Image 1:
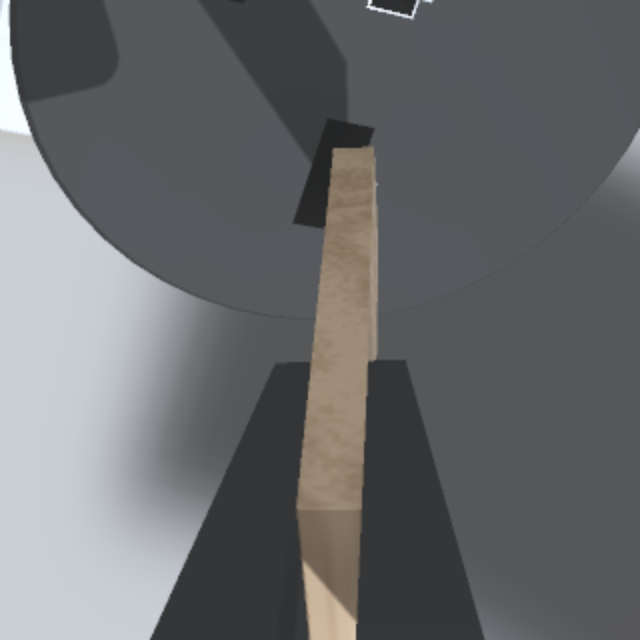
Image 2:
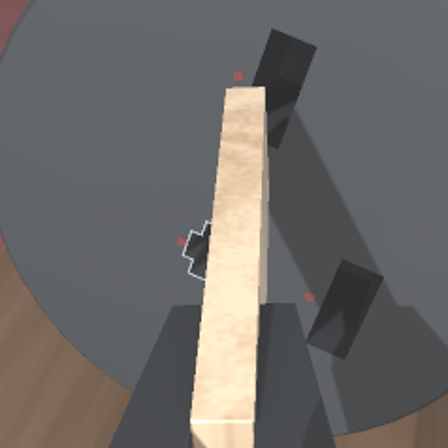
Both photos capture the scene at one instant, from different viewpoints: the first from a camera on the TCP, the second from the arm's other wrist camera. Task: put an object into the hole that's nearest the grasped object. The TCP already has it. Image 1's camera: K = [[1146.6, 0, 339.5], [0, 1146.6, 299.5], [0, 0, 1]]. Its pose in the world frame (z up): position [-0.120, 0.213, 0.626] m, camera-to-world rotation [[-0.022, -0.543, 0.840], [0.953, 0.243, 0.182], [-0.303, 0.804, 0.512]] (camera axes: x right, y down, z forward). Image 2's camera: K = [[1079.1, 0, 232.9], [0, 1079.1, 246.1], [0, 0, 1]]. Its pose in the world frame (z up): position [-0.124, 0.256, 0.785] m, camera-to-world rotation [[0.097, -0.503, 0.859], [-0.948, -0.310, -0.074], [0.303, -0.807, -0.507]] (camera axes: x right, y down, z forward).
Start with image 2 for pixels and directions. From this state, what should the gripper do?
Swing the object's rear end 13.3° left and 4.5° up in the image, pivoting on its leading end. Twist it 20.7° clockwise, as seen from its rear end. Shift the object 1.1 mm right and 3.8 mm up in the image. Then slide it straight in.
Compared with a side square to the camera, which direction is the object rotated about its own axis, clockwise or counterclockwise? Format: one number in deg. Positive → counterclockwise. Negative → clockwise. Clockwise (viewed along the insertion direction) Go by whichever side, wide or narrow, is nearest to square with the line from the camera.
5.7
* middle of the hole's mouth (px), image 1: [332, 176]
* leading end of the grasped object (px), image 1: [356, 200]
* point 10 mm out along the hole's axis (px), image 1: [344, 206]
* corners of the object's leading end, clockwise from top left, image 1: [333, 147], [374, 146], [378, 251], [340, 252]
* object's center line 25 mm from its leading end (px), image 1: [352, 279]
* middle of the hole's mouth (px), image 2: [275, 90]
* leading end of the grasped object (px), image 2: [248, 138]
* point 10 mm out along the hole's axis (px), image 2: [261, 108]
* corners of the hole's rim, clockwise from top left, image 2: [271, 28], [317, 46], [278, 149], [235, 131]
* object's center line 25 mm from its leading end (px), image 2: [243, 210]
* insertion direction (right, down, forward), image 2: [0.27, -0.44, 0.86]
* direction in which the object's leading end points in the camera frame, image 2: [0.04, -0.52, 0.85]
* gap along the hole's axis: 14.8 mm
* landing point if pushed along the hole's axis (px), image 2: [268, 109]
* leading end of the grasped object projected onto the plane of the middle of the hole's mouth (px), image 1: [338, 157]
